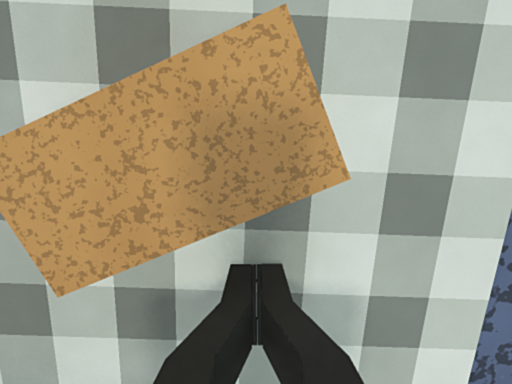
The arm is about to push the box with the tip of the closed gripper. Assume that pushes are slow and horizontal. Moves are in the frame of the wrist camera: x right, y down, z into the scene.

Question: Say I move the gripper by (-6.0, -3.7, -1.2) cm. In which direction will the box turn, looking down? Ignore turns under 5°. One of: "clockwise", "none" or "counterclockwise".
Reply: clockwise
